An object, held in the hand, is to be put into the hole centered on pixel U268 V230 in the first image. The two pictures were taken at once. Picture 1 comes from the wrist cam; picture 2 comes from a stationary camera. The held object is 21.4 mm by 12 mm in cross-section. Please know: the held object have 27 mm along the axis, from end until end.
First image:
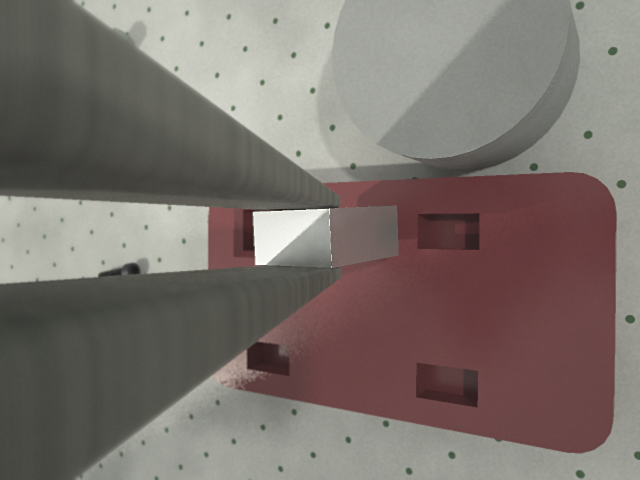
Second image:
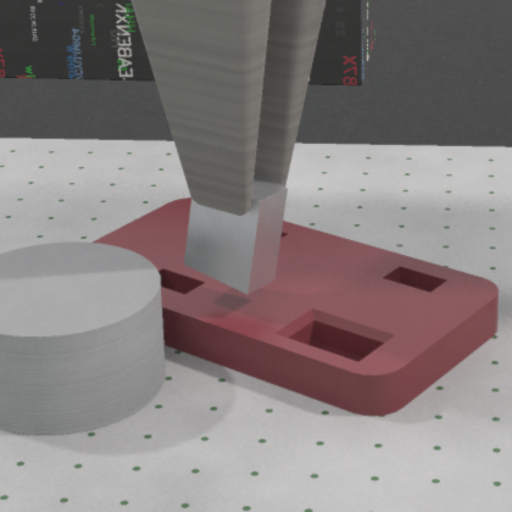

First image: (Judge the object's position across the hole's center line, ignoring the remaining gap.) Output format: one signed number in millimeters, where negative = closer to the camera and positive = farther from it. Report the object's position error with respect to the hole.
-34.1
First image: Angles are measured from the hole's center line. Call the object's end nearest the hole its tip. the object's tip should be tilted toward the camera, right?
no
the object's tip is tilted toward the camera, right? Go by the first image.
yes
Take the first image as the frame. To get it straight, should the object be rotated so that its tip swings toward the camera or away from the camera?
Away from the camera
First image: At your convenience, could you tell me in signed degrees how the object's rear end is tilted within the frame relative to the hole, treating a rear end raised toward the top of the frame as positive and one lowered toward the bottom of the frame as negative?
-4°
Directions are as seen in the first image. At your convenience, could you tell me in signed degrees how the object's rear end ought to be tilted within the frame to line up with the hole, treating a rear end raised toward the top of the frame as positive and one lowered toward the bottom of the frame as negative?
+4°
